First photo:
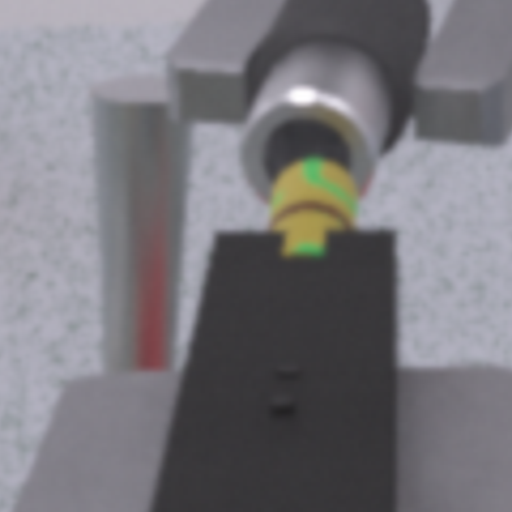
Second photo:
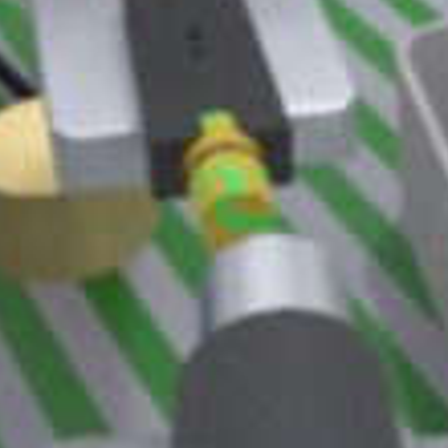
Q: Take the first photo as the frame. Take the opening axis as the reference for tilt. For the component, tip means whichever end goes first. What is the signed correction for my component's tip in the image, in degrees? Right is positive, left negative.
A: 5.5°
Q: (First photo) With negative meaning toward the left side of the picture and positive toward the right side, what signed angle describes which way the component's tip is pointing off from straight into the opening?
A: -5.5°
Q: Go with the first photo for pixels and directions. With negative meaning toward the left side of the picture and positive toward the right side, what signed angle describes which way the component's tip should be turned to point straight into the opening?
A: +5.5°
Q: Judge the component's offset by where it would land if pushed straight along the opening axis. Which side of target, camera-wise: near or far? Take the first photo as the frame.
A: Near.
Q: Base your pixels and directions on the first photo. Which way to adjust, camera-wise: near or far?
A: Far.
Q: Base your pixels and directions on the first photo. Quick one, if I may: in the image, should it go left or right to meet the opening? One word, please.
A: left
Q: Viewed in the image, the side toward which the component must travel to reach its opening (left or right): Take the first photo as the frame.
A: Left
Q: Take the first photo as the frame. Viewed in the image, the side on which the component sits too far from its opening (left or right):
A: Right
